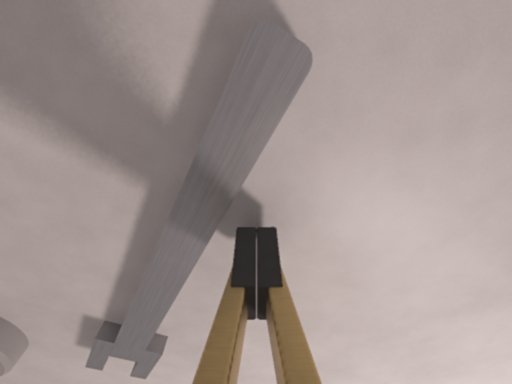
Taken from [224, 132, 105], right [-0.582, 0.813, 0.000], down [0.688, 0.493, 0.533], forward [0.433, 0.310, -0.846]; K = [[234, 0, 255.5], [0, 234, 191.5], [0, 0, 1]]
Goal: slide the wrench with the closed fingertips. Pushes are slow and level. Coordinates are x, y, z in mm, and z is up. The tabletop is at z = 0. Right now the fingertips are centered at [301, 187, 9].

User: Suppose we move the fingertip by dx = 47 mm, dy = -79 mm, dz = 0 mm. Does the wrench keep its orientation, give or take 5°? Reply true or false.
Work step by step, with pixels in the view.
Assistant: The push goes from [256, 243] to [88, 233].
In the view, it goes mostly left.
The center of mass is at [159, 285].
The push's line passes above the center of mass.
Pushing left, above the center of mass, turns it counterclockwise.
Answer: false
